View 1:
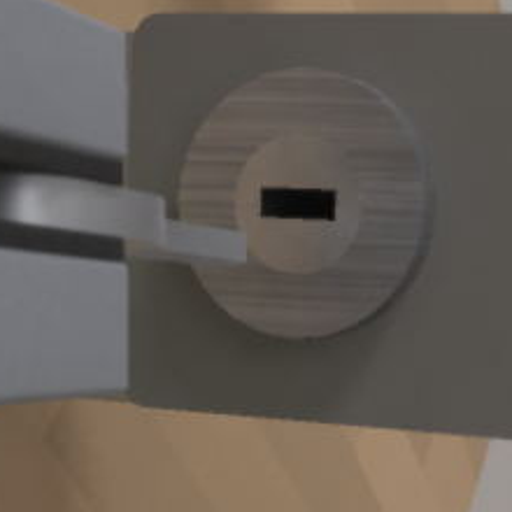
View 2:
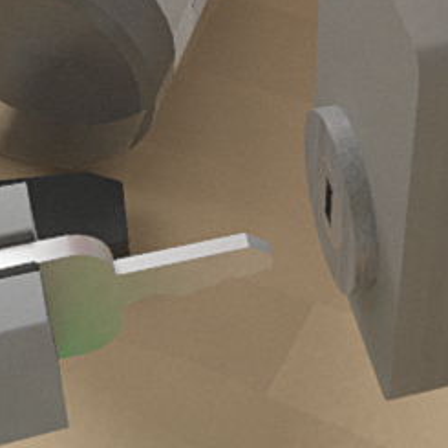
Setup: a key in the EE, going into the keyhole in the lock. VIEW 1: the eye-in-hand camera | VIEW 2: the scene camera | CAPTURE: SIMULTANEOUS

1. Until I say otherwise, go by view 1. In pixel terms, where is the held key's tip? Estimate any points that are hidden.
(227, 251)

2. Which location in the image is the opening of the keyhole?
(298, 203)

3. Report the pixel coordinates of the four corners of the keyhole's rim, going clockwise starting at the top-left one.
(261, 186), (336, 189), (335, 220), (260, 217)

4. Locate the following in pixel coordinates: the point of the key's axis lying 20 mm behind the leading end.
(95, 231)

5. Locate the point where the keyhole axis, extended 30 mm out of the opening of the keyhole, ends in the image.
(135, 180)

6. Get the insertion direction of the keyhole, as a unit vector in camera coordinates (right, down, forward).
[0.31, -0.06, 0.95]

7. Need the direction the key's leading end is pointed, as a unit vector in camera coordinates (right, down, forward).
[0.37, -0.01, 0.93]

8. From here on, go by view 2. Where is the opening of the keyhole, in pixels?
(328, 201)

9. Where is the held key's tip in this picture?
(270, 254)

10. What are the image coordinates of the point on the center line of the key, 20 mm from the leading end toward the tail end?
(126, 285)

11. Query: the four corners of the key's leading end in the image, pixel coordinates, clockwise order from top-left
(267, 241), (271, 255), (272, 266), (268, 253)

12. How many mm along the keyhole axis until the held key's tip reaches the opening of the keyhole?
9.8 mm

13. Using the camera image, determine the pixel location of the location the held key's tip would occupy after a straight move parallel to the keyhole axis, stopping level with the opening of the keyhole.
(338, 239)

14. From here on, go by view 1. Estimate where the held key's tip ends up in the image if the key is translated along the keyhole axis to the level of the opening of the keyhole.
(274, 254)

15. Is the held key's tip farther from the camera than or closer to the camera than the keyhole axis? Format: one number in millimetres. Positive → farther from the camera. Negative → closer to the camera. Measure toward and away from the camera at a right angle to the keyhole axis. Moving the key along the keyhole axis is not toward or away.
2.0

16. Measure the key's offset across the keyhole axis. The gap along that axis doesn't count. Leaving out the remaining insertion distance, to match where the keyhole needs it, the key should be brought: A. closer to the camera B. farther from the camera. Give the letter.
A

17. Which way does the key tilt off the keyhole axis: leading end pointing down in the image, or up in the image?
Down

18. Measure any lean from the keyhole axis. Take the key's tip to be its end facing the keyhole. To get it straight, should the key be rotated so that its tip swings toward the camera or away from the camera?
Away from the camera

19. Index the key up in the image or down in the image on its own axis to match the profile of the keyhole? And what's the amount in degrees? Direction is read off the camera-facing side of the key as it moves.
5 degrees down

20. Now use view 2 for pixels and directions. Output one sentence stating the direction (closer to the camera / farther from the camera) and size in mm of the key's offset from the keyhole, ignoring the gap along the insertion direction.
The key is 1.3 mm closer to the camera.

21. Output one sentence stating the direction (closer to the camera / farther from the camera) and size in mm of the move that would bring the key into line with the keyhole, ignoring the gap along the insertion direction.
Move it 1.3 mm farther from the camera.
